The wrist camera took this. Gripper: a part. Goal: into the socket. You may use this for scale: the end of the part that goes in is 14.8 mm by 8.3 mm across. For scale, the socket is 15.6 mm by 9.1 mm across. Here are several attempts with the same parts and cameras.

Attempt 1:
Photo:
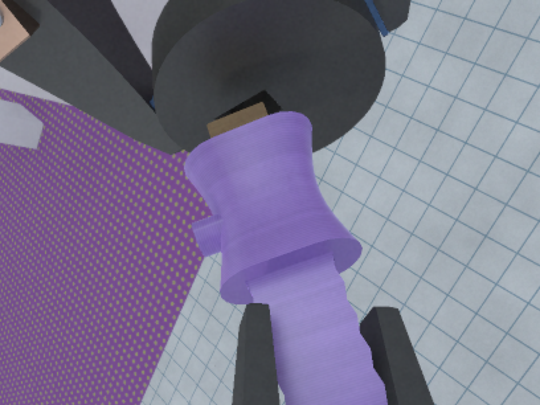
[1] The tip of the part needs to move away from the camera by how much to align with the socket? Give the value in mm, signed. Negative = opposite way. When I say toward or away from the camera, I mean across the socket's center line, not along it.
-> +6.1
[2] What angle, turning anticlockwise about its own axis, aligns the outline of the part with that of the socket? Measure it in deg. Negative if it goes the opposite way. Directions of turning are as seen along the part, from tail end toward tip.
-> +21
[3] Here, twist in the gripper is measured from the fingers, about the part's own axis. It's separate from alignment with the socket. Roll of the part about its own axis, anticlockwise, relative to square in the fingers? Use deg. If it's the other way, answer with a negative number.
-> +20
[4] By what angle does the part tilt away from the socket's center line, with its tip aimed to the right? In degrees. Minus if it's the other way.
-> -10
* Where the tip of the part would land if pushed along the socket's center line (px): (234, 100)
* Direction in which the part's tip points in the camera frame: [-0.22, -0.88, 0.42]

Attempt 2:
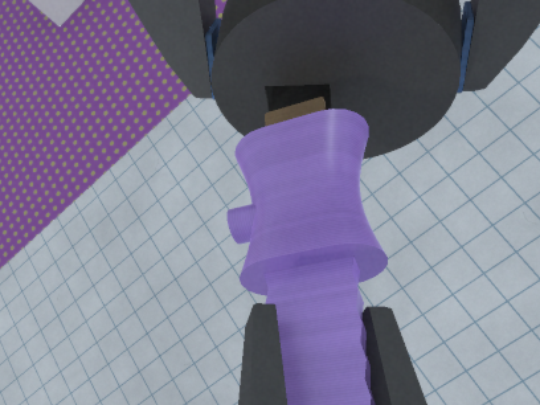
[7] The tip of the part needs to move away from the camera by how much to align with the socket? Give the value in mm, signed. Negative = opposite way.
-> -1.6
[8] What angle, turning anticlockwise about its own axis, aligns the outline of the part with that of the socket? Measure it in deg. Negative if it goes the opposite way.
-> -11
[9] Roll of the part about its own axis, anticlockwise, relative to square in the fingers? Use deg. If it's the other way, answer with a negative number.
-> +27
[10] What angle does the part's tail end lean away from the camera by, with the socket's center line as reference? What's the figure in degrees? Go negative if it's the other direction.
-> -3
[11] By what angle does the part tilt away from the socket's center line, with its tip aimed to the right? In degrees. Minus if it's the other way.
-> -10
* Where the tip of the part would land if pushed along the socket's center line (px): (299, 103)
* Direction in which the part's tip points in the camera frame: [0.01, -0.91, 0.40]

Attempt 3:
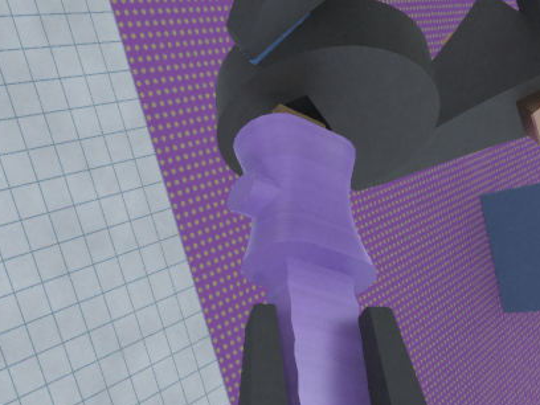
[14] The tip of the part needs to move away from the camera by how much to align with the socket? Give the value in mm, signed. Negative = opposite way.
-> +4.5
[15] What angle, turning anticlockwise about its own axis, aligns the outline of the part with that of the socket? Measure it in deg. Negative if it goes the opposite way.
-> -25
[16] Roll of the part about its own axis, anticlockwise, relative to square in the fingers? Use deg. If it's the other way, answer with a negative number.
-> -27
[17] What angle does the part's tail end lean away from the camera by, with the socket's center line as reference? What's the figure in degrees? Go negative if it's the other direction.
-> -3
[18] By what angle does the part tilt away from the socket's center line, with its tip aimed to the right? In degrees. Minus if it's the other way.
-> -1
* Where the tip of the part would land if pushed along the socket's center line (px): (290, 110)
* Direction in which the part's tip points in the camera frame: [0.00, -0.89, 0.45]

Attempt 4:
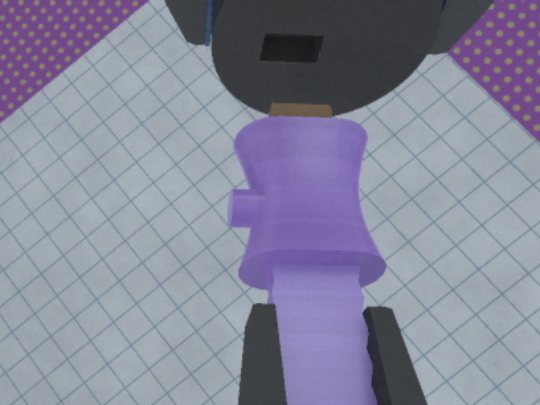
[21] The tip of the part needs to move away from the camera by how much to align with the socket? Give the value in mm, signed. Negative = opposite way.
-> 0.0
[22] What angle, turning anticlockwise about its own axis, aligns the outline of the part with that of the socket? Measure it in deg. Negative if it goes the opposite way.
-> 0
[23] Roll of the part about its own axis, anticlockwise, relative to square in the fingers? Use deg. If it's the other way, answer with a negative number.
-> 0
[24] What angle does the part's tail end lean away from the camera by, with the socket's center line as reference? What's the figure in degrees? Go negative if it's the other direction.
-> 0
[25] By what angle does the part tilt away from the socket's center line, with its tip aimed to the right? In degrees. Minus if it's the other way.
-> 0
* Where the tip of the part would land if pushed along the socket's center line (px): (291, 49)
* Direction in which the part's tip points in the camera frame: [0.01, -0.91, 0.40]

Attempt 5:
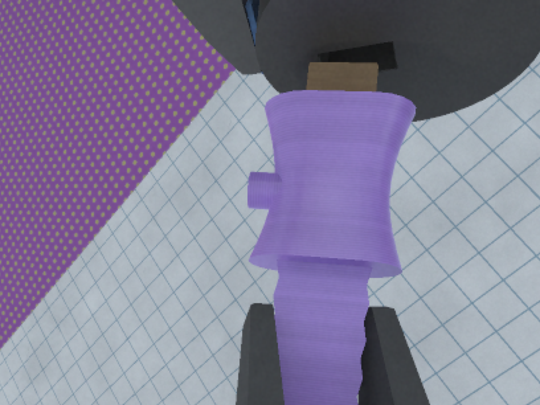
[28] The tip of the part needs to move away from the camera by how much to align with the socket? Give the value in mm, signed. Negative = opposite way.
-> -1.3
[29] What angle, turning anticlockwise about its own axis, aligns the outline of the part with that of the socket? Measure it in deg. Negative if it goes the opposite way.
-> +15
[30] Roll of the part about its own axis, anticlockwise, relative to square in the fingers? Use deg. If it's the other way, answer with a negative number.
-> +13
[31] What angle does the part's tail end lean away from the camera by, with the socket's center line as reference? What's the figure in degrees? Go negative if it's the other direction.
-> +9
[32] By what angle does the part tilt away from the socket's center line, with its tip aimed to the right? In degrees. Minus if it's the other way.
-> +1
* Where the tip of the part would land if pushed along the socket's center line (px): (342, 65)
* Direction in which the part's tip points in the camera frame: [0.12, -0.99, 0.09]
